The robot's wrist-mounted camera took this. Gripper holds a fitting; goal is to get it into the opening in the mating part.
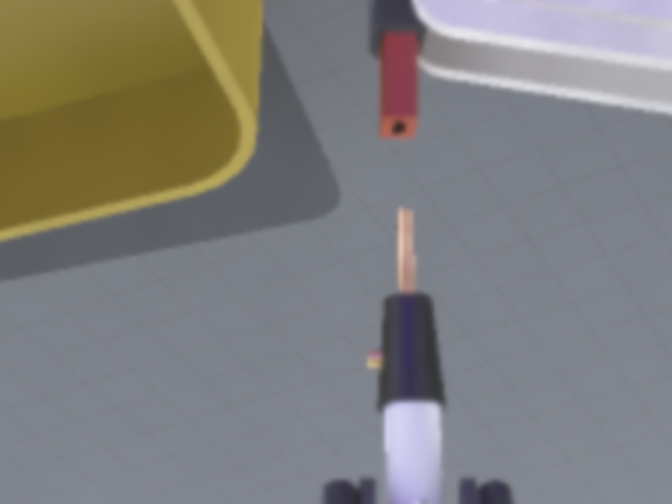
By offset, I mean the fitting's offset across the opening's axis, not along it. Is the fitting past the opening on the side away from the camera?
No
